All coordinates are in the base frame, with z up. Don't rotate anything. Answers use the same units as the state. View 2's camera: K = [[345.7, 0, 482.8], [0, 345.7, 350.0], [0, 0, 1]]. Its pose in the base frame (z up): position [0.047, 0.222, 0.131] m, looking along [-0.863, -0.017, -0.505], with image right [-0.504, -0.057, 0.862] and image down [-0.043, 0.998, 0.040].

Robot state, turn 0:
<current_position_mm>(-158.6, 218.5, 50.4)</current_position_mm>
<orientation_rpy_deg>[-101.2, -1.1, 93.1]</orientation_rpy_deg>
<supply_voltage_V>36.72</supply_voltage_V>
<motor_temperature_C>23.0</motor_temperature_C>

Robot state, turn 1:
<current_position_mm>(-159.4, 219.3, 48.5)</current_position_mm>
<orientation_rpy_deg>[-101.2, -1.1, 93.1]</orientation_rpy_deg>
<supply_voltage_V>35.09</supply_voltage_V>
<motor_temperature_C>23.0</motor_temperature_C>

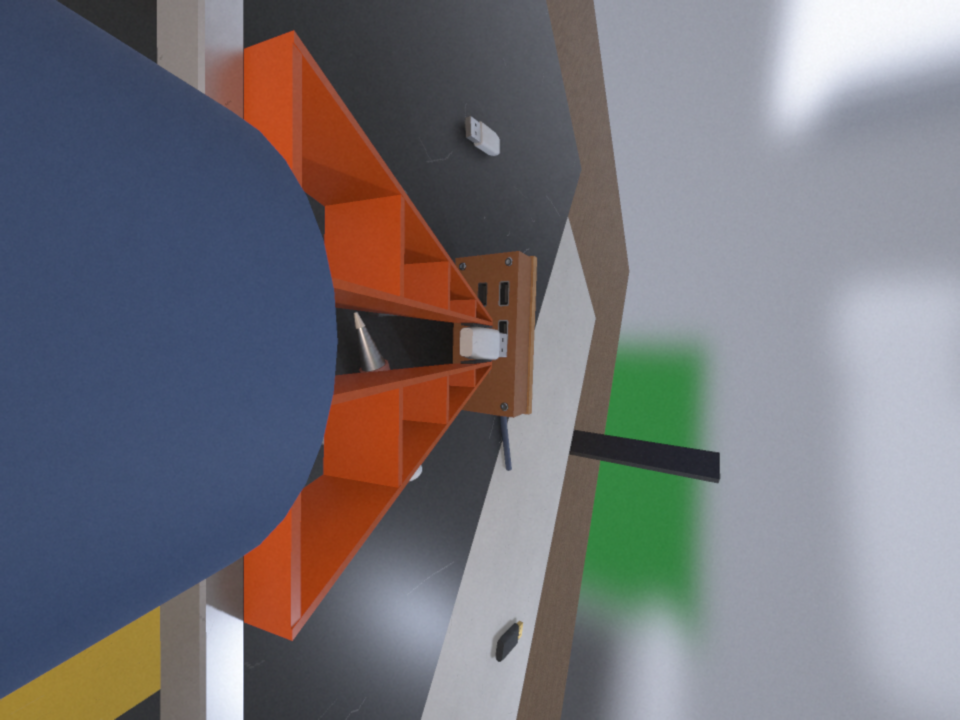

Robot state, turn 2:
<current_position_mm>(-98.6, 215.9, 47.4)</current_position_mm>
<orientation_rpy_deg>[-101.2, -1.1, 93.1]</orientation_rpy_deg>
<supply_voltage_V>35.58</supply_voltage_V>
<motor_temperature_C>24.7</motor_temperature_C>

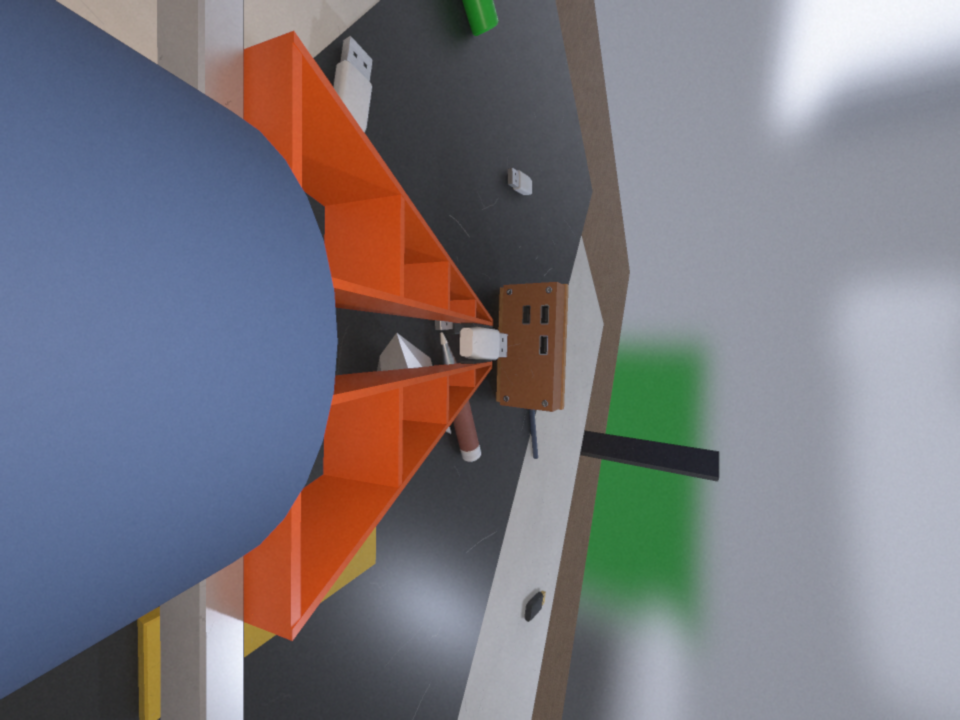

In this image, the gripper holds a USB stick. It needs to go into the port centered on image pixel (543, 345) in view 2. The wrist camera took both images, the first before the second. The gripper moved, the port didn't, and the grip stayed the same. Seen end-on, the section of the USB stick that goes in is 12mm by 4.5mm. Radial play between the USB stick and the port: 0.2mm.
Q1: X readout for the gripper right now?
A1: -98.6
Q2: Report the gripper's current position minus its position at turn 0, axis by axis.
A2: (60.0, -2.6, -3.0)
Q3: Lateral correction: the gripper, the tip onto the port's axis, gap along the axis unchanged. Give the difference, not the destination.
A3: (0.0, -0.3, -2.1)
